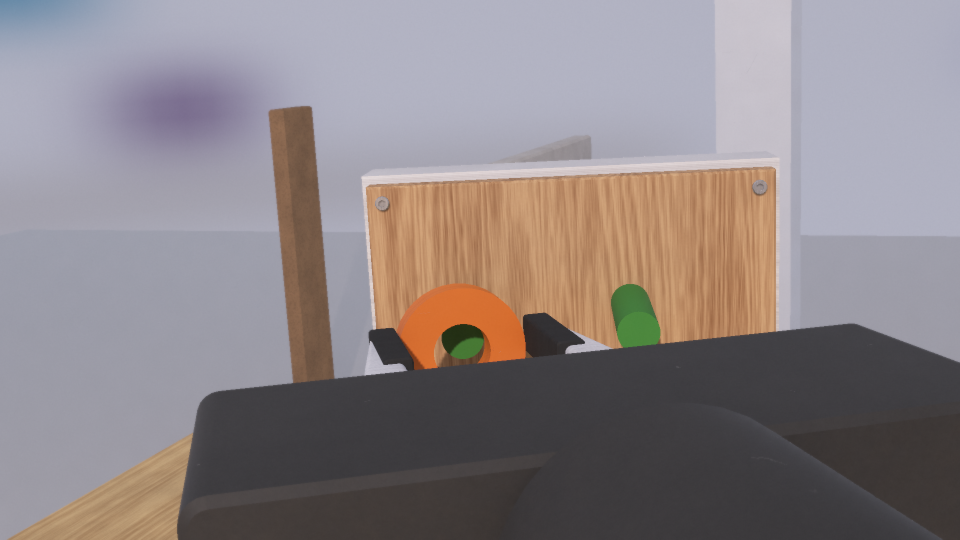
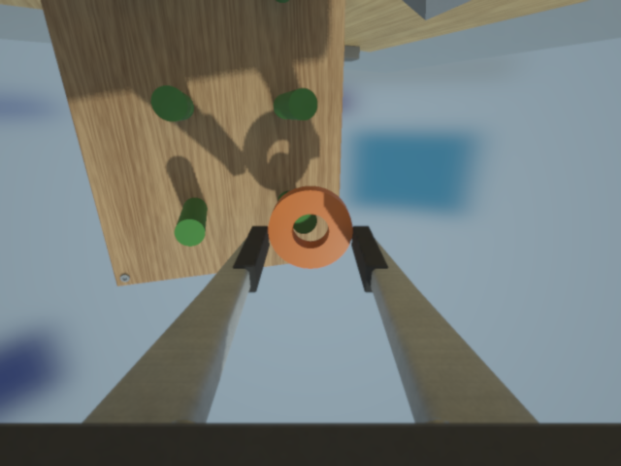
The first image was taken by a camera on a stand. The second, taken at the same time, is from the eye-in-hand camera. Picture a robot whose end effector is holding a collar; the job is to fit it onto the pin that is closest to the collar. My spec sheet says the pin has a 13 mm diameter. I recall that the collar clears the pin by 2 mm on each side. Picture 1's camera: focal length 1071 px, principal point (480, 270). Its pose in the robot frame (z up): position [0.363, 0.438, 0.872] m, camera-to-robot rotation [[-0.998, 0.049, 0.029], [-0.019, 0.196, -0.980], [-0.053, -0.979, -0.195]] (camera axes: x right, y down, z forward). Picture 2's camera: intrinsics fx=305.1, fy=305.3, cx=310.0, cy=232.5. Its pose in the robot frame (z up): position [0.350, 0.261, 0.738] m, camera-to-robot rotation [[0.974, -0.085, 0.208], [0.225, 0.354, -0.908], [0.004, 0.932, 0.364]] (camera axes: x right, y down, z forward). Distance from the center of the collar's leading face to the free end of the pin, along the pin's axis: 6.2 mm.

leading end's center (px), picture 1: (457, 345)
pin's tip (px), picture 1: (462, 338)
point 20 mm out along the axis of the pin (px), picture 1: (456, 356)
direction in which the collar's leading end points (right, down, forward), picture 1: [-0.20, -0.15, 0.97]
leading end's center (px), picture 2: (310, 224)
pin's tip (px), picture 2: (304, 221)
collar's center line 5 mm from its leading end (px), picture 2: (310, 228)
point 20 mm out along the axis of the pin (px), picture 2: (316, 236)
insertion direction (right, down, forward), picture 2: [-0.28, -0.35, 0.90]
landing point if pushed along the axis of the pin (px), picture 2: (307, 220)
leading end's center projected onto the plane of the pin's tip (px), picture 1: (459, 340)
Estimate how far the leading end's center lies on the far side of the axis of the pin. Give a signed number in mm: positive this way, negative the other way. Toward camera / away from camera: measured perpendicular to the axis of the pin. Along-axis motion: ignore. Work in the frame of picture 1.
0.9
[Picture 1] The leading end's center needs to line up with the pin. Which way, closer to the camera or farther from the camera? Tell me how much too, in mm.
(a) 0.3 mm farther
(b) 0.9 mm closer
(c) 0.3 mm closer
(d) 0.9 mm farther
b
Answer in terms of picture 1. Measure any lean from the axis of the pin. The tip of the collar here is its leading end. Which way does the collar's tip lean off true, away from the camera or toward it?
Away
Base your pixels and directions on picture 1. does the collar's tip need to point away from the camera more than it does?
no
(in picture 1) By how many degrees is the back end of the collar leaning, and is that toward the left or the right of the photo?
14°, toward the right.
